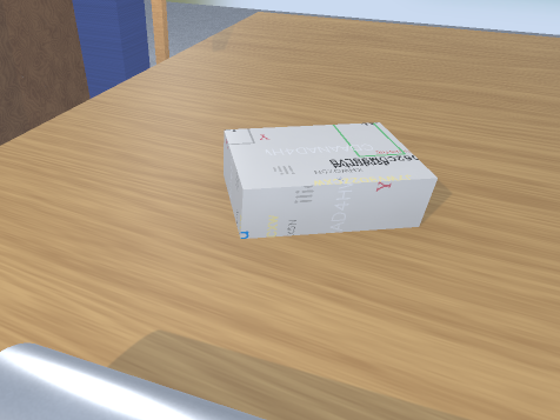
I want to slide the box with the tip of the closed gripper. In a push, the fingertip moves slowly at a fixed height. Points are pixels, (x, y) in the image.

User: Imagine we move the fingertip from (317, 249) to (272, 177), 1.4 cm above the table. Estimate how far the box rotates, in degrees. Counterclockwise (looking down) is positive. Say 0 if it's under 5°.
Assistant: -33
